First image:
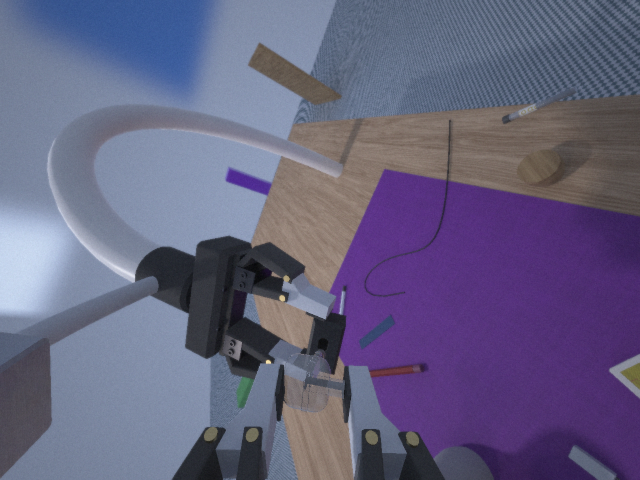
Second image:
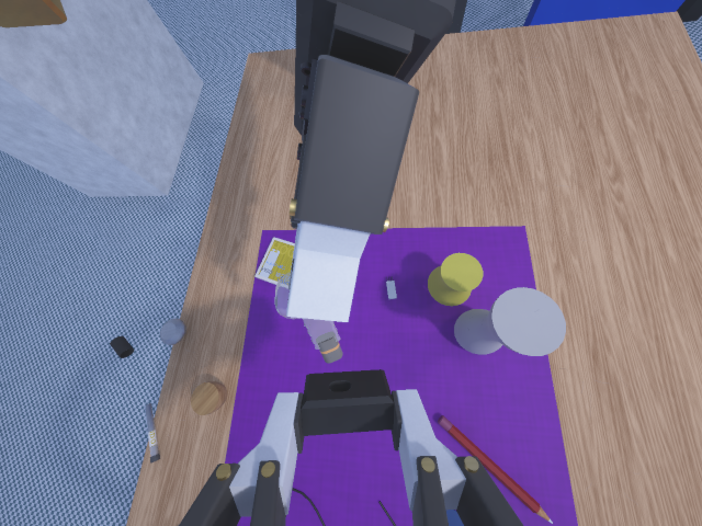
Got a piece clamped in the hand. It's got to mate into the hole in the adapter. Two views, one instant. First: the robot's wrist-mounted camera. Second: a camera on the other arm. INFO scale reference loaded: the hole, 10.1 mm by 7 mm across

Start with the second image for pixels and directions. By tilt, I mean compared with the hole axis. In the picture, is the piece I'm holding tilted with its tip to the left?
No
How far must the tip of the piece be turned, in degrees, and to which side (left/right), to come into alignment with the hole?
16.8 degrees, left
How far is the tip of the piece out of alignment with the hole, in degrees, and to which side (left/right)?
16.8 degrees, right
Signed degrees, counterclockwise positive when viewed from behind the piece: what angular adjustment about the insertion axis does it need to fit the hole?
-8.6
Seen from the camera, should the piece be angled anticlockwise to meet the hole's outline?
No
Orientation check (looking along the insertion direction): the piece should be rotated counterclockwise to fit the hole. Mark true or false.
False
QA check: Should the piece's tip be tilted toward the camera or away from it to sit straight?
The tip should be tilted 8.4° toward the camera.
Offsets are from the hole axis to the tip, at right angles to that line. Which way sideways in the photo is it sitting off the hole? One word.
left
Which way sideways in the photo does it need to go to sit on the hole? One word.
right
